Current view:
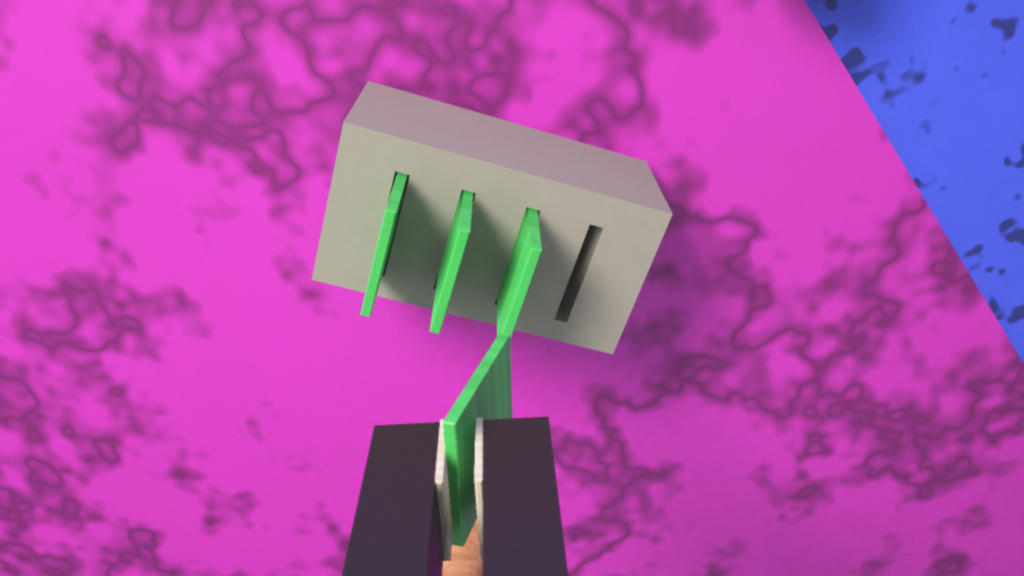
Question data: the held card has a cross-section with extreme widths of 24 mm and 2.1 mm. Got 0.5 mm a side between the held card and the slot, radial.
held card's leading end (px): (506, 388)
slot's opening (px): (577, 275)
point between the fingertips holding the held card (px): (464, 456)
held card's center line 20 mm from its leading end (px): (475, 445)
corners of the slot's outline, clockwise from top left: (589, 224), (603, 227), (566, 322), (554, 319)
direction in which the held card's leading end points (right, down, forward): [0.26, -0.38, 0.89]
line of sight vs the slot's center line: 28 deg
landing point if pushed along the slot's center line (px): (505, 311)
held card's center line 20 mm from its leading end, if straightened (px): (508, 455)
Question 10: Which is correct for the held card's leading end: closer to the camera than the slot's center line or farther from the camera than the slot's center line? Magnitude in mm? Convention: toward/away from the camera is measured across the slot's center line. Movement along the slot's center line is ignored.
7.5 mm farther
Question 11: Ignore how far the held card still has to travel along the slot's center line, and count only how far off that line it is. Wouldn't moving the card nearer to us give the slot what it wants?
Yes
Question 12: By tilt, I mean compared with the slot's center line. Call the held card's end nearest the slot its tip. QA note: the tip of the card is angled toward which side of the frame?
Right
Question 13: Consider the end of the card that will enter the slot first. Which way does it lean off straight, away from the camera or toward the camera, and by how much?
Away from the camera, 7°
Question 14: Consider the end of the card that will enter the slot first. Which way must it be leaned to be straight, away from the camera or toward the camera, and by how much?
Toward the camera, 7°
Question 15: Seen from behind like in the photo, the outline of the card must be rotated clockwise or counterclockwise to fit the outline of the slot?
clockwise
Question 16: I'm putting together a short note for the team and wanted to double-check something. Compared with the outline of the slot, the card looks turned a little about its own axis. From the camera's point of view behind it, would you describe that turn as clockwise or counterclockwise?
Counterclockwise
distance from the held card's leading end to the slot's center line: 18.8 mm
